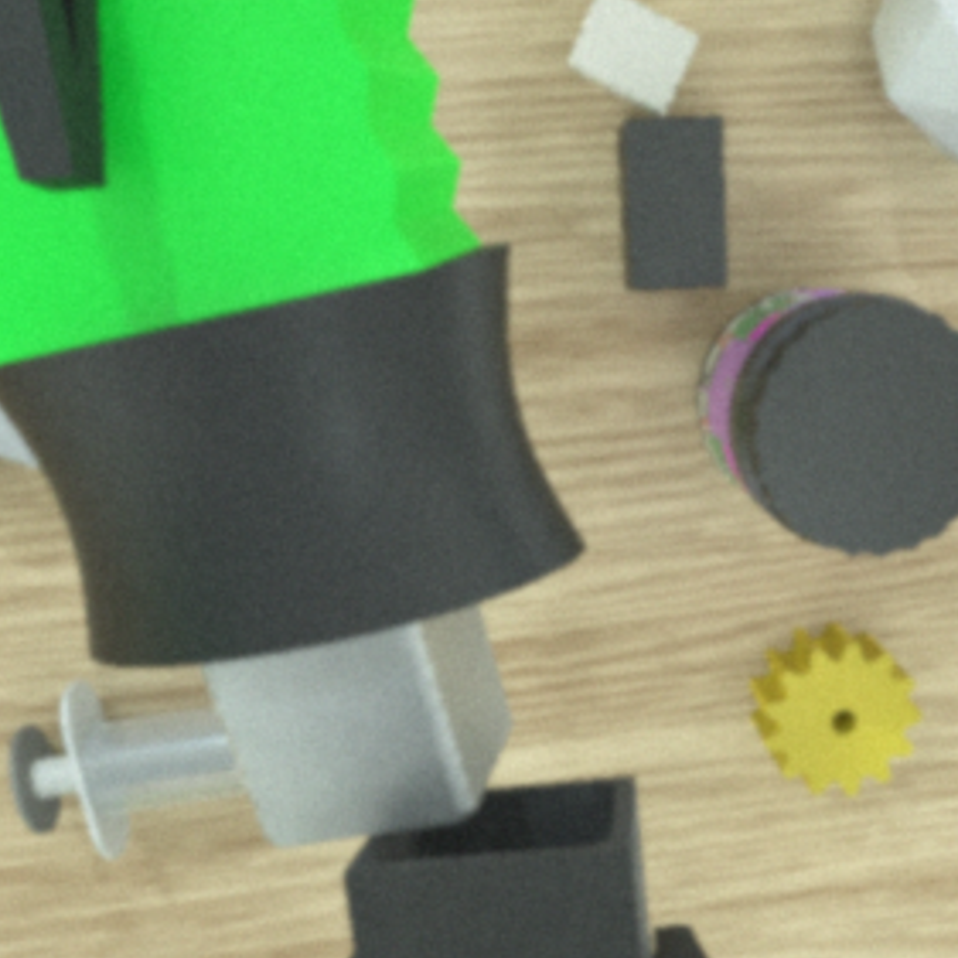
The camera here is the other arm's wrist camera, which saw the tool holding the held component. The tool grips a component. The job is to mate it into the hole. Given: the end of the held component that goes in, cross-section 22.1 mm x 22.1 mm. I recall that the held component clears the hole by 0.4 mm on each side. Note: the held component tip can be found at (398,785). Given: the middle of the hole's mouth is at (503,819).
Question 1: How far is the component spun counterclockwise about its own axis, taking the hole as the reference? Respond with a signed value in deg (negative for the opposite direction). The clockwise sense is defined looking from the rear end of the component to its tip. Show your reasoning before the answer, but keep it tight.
Across its tip, its midline runs from (305,800) to (493,770)
Matched to the hole, that would run from (302,806) to (495,765)
So it's rolled about 7° clockwise
Final answer: -7
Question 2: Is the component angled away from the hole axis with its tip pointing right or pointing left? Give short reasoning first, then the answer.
Tip at (398,785)
50 mm back along its center line: (237,301)
If it were straight, that would be at (333,291)
The difference has a component of 90.7 px left
At about 10.99 px/mm, that's 90.7 / 10.99 = 8.3 mm
Its rear end leans asin(8.3 / 50) = 10° that way, so its tip points right
Final answer: Right
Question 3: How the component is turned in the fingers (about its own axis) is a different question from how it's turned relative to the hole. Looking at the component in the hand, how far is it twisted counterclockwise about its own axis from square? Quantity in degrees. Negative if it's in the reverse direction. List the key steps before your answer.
Across its tip, its midline runs from (305,800) to (493,770)
Square in the fingers, that would run from (307,797) to (492,773)
So it's rolled about 3° counterclockwise
Final answer: +3
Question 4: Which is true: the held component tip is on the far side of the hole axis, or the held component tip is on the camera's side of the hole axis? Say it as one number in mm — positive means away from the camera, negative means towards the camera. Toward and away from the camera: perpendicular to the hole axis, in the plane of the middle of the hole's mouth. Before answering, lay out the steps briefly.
Tip at (398,785), hole at (503,819)
Gap along the axis ≈ 3.3 mm
Pushed straight in, it lands at (402,815)
Its miss has a component of 16.8 px away from the camera
Scale that way ≈ 2.58 px/mm
Offset = 16.8 / 2.58 = 6.5 mm
Final answer: +6.5
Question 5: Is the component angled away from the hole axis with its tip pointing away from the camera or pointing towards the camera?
Away
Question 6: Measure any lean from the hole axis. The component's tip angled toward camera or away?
away
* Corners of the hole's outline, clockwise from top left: (412,798), (617,780), (610,844), (368,864)
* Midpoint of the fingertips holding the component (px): (180,226)
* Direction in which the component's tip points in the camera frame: [0.21, 0.90, 0.39]
